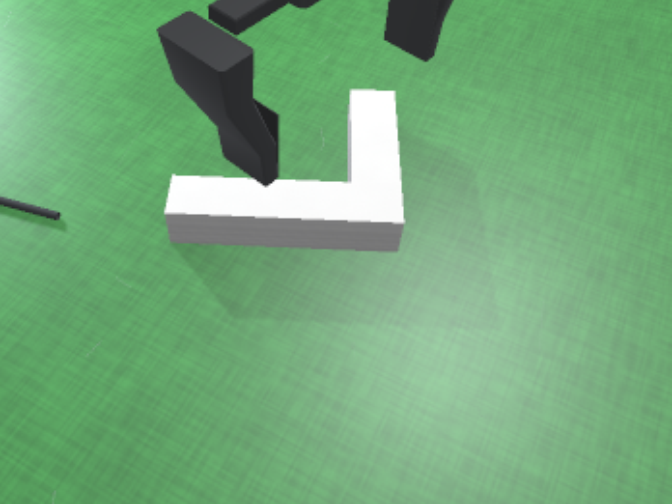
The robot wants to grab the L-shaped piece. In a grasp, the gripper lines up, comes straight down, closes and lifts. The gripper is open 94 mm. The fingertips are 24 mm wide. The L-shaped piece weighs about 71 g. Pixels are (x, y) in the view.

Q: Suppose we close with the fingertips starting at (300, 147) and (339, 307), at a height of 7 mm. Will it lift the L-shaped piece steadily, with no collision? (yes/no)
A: yes
